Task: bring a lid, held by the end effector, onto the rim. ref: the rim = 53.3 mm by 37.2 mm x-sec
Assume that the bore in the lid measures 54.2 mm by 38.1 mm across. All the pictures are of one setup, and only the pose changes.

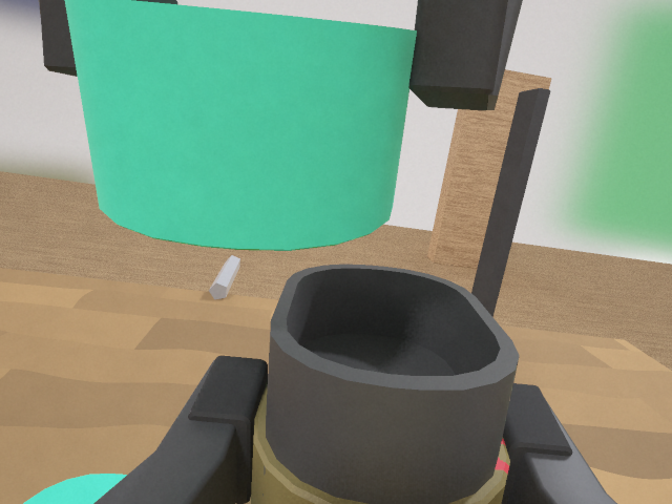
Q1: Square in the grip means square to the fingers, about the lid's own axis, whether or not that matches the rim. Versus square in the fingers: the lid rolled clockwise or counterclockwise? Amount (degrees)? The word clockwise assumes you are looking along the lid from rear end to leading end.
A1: 16° counterclockwise
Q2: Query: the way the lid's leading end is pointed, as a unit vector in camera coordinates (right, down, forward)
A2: [-0.09, 0.89, 0.45]

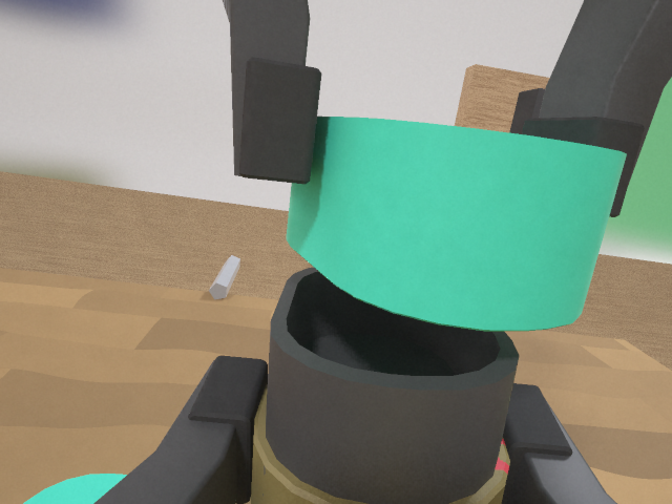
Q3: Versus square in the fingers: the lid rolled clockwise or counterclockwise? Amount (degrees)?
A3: 11° counterclockwise
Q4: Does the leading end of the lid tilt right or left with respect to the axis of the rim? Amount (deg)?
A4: 2° left
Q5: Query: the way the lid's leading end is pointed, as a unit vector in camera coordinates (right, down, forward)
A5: [-0.13, 0.96, 0.25]

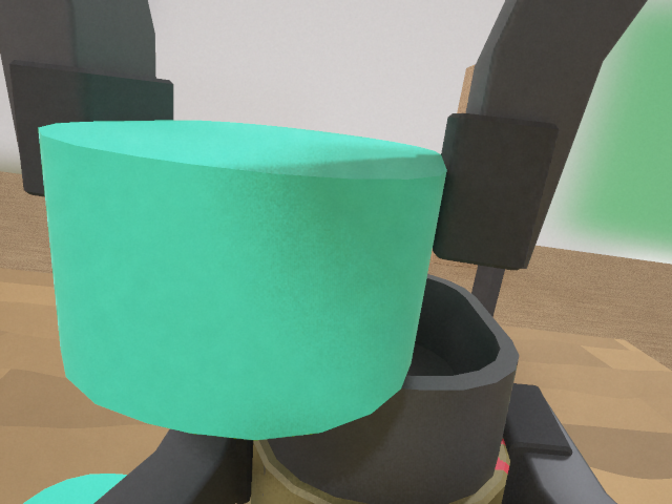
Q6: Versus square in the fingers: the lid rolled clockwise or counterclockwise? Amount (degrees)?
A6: 1° clockwise
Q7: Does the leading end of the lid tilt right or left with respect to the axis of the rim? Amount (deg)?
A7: 2° left
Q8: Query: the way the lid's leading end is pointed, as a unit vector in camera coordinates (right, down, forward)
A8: [-0.11, 0.94, 0.32]

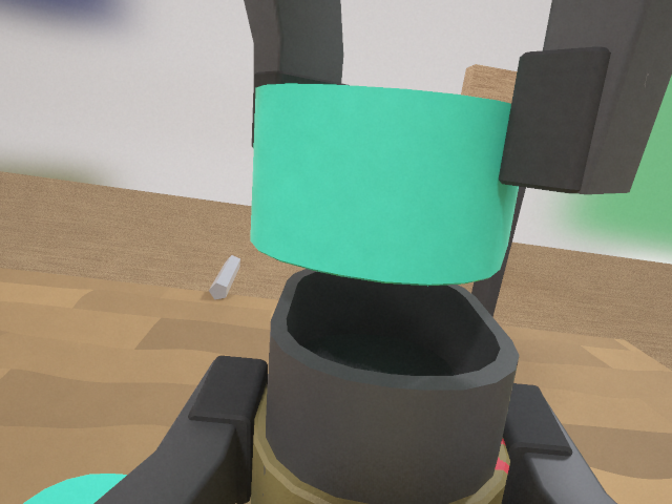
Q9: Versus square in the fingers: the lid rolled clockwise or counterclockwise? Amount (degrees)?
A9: 24° counterclockwise
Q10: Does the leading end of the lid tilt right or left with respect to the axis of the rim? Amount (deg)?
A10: 0°
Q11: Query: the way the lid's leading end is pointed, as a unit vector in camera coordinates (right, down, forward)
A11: [-0.09, 0.96, 0.26]
